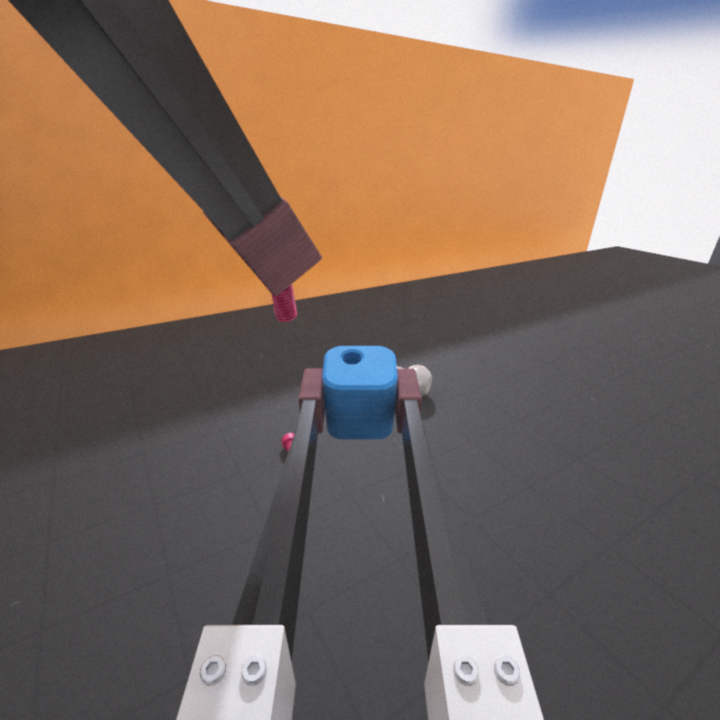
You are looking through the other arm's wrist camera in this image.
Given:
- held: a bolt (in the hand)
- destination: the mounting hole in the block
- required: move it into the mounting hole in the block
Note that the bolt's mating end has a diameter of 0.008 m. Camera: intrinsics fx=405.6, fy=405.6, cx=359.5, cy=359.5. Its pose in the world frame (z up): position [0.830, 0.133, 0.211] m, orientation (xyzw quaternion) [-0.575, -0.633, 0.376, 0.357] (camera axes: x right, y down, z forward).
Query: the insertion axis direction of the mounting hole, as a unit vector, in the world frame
[-0.23, 0.00, -0.97]

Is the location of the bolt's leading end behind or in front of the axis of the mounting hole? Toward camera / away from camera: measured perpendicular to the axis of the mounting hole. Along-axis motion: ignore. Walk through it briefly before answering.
Tip at [286, 316], mounting hole at [352, 356]
Gap along the axis ≈ 29.4 mm
Pushed straight in, it lands at [294, 374]
Its miss has a component of 13.9 px toward the viewer
Scale that way ≈ 1.55 px/mm
Offset = 13.9 / 1.55 = 9.0 mm
Final answer: in front

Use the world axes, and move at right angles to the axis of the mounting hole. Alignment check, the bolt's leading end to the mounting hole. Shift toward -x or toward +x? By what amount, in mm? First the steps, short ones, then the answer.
Move to the right ≈ 24.7 mm, along [-0.20, 0.98, 0.05]
Move away from the viewer ≈ 8.9 mm, along [-0.95, -0.20, 0.22]
x: 24.7 × -0.2 + 8.9 × -0.95 = -13.4 mm
Final answer: -x, 13.4 mm

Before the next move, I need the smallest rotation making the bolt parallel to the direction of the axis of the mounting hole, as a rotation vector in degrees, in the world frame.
[-1, -1, 0]

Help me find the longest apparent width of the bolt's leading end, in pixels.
21 px

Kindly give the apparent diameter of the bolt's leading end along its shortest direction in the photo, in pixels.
12 px

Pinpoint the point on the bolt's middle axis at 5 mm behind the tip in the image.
[284, 304]

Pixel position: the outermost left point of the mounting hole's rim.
[342, 357]

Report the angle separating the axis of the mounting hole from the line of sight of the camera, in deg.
50°
